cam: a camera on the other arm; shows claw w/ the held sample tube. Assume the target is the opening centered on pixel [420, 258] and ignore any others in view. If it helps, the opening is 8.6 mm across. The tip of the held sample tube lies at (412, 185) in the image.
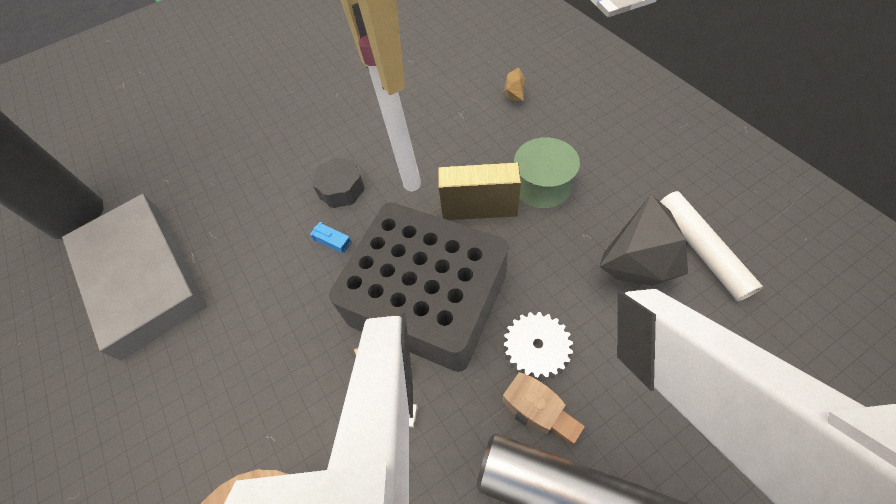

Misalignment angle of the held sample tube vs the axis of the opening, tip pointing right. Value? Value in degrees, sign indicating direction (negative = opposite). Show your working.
Tip at (412, 185)
30 mm back along its center line: (397, 130)
If it were straight, that would be at (402, 137)
The difference has a component of 3.2 px left
At about 2.54 px/mm, that's 3.2 / 2.54 = 1.3 mm
Its top leans asin(1.3 / 30) = 2° that way, so its tip points right
Answer: +2
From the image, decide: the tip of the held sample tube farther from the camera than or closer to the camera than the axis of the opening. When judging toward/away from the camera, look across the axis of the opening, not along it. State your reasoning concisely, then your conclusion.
Tip at (412, 185), opening at (420, 258)
Gap along the axis ≈ 56.5 mm
Pushed straight in, it lands at (426, 250)
Its miss has a component of 6.6 px farther from the camera
Scale that way ≈ 1.55 px/mm
Offset = 6.6 / 1.55 = 4.3 mm
Answer: farther
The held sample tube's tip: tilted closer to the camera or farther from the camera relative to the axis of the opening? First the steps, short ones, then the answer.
Tip at (412, 185)
30 mm back along its center line: (397, 130)
If it were straight, that would be at (402, 137)
The difference has a component of 7.6 px farther from the camera
At about 1.83 px/mm, that's 7.6 / 1.83 = 4.2 mm
Its top leans asin(4.2 / 30) = 8° that way, so its tip points closer to the camera
Answer: closer
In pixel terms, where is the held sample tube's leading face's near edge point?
(414, 191)
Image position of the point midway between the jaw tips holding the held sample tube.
(383, 77)
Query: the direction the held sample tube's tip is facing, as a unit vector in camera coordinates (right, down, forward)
[0.16, 0.60, 0.78]
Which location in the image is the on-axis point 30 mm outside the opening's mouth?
(412, 228)
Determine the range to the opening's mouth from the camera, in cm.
25.0 cm
